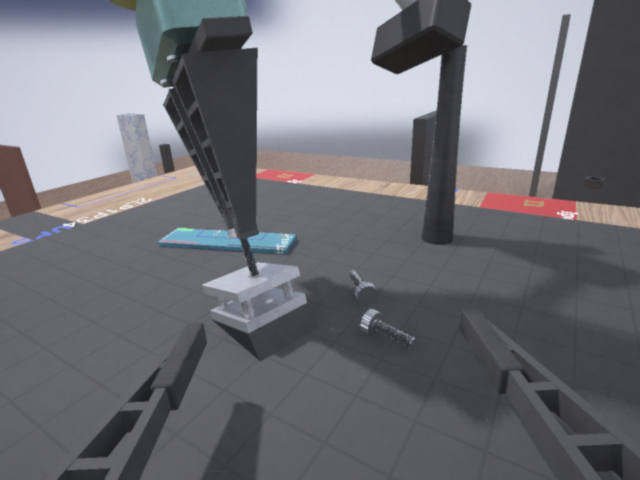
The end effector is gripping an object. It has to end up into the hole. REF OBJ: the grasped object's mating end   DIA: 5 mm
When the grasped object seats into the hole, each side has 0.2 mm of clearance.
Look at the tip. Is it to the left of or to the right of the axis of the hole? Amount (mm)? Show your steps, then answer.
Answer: Tip at [255, 276], hole at [253, 275]
Gap along the axis ≈ 0.4 mm
Pushed straight in, it lands at [255, 276]
Its miss has a component of 1.7 px to the right
Scale that way ≈ 2.05 px/mm
Offset = 1.7 / 2.05 = 0.8 mm
So: Right, 0.8 mm
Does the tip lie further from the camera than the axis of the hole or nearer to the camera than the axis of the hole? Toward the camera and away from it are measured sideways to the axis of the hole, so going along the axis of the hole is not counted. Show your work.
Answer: Tip at [255, 276], hole at [253, 275]
Gap along the axis ≈ 0.4 mm
Pushed straight in, it lands at [255, 276]
Its miss has a component of 1.8 px nearer to the camera
Scale that way ≈ 0.48 px/mm
Offset = 1.8 / 0.48 = 3.8 mm
So: Nearer
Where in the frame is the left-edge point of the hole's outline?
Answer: [248, 277]
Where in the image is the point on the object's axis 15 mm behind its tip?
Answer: [246, 247]
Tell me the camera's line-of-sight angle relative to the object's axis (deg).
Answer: 83°
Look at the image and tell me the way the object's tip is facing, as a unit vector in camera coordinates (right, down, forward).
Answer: [0.28, 0.95, 0.09]
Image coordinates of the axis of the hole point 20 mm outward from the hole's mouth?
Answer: [242, 237]
